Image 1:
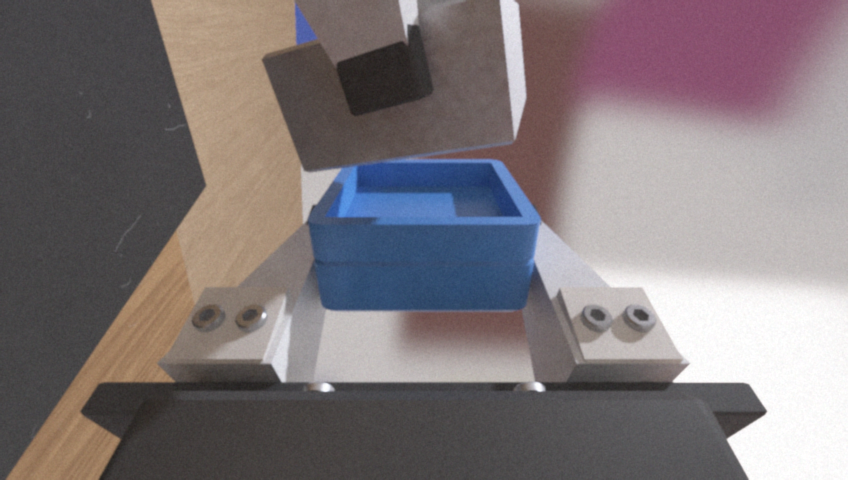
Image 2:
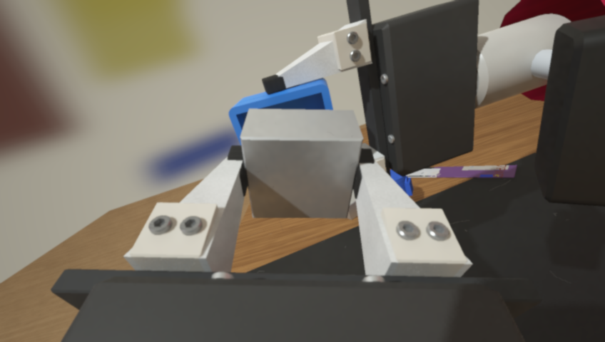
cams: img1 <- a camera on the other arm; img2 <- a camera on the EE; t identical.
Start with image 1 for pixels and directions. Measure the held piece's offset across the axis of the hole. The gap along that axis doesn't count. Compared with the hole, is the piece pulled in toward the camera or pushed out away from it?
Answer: Pulled in

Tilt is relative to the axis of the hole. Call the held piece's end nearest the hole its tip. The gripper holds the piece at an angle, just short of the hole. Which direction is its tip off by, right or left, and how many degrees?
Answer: Right, 12 degrees

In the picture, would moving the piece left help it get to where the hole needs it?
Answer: Yes

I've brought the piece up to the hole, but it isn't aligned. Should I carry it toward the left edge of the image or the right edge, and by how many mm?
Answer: The left edge, 1.2 mm

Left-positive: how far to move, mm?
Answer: 1.2 mm
